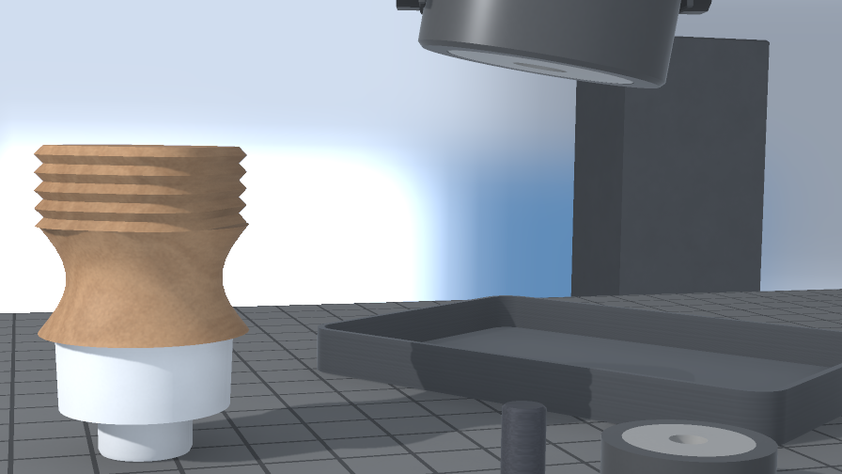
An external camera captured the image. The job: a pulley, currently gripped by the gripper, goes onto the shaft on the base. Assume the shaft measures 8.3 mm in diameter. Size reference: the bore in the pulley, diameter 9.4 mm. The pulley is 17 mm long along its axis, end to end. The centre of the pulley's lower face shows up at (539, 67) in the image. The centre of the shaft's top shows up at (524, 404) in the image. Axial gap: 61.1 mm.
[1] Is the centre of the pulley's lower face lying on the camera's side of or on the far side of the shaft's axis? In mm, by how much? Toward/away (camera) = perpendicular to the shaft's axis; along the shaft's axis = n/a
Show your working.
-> Lower end at (539, 67), shaft at (524, 404)
Gap along the axis ≈ 61.1 mm
Pushed straight on, it lands at (531, 421)
Its miss has a component of 16.6 px towards the camera
Scale that way ≈ 1.24 px/mm
Offset = 16.6 / 1.24 = 13.4 mm
Final answer: Camera's side, 13.4 mm

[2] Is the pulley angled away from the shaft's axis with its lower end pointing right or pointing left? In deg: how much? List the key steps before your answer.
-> Lower end at (539, 67)
10 mm back along its center line: (550, 8)
If it were straight, that would be at (541, 7)
The difference has a component of 9.3 px right
At about 5.94 px/mm, that's 9.3 / 5.94 = 1.6 mm
Its upper end leans asin(1.6 / 10) = 9° that way, so its lower end points left
Final answer: Left, 9°

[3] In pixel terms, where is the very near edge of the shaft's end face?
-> (524, 409)

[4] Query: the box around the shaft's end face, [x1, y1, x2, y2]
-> [505, 400, 543, 409]

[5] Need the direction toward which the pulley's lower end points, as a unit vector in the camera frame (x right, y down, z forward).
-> [-0.17, 0.98, 0.09]

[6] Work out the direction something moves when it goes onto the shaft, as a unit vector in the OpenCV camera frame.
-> [-0.01, 1.00, 0.08]

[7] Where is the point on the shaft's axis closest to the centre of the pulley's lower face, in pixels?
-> (531, 71)
